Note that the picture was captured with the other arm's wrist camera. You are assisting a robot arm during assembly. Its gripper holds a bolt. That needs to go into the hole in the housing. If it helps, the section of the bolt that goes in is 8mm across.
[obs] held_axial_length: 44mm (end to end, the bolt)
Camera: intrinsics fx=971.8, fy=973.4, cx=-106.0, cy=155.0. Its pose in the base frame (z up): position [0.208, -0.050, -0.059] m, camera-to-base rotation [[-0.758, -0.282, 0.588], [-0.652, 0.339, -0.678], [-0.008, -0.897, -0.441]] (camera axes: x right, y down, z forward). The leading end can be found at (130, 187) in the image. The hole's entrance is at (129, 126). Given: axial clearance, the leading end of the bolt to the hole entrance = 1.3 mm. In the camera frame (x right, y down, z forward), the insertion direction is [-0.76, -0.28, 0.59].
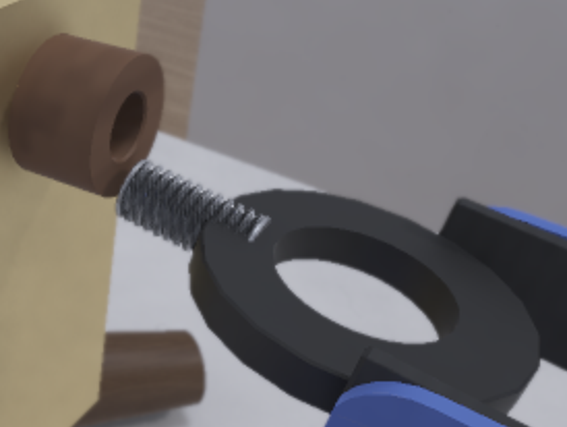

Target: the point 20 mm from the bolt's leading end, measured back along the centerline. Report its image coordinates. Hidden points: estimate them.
(290, 265)
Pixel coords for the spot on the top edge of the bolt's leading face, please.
(144, 158)
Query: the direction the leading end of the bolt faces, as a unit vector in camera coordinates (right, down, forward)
[-0.77, -0.42, 0.49]
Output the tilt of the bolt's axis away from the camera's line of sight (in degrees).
74
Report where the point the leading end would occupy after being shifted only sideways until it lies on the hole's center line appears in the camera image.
(139, 130)
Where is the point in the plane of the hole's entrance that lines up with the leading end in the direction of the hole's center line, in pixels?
(120, 183)
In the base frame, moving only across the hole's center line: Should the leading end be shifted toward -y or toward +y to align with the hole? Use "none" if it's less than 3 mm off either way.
none
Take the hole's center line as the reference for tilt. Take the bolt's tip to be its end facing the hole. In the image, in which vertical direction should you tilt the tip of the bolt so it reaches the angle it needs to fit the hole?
Down
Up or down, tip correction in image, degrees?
Down 8°
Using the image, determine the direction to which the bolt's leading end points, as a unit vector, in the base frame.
[0.99, 0.03, 0.17]
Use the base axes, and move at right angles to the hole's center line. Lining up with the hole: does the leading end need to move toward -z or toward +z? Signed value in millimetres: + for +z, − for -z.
7
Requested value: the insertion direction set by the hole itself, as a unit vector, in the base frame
[1.00, 0.00, 0.00]
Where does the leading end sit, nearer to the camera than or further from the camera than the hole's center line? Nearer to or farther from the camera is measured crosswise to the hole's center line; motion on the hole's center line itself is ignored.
further
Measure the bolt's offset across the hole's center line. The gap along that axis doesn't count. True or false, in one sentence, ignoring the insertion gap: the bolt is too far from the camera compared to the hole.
True, it is too far from the camera.
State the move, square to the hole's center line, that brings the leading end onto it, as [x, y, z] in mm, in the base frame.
[0.0, -0.6, 7.4]
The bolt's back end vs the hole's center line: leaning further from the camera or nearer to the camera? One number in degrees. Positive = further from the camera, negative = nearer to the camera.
6
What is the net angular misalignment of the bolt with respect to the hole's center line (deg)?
10
